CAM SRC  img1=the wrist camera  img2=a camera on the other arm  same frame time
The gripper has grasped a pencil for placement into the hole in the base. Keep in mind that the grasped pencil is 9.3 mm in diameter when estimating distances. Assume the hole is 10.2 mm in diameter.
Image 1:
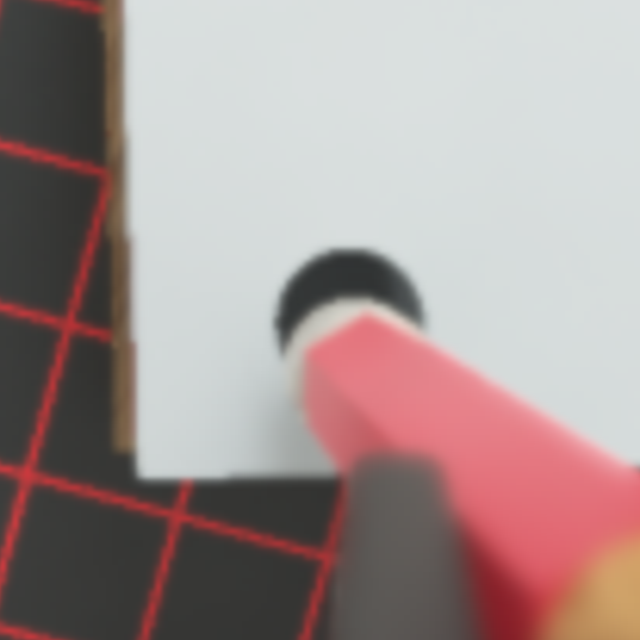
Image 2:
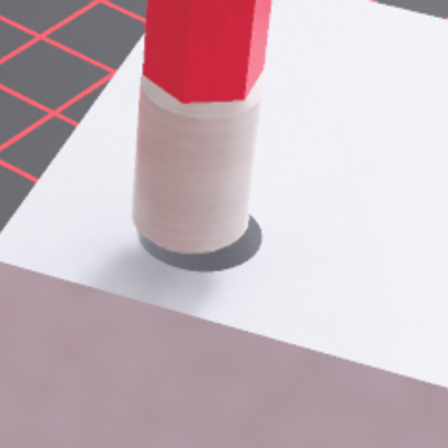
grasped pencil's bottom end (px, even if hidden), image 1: [352, 368]
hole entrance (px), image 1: [349, 322]
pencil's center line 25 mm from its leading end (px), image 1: [384, 397]
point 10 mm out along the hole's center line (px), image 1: [361, 331]
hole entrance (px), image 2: [199, 232]
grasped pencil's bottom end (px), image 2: [188, 226]
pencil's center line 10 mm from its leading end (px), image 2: [198, 119]
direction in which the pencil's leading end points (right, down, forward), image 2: [-0.05, 0.71, 0.70]
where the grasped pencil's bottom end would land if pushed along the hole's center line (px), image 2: [186, 252]
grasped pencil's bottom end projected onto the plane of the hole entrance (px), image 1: [349, 366]
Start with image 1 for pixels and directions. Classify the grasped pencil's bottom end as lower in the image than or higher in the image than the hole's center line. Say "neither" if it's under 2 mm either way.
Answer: lower
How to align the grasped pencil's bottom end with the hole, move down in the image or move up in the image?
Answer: up
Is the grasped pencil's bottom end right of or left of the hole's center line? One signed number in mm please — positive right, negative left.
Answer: 0.0
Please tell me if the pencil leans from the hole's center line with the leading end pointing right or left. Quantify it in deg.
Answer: 0°
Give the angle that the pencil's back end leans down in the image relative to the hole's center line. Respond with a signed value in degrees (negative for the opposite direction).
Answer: 0
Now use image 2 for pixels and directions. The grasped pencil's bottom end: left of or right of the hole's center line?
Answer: left
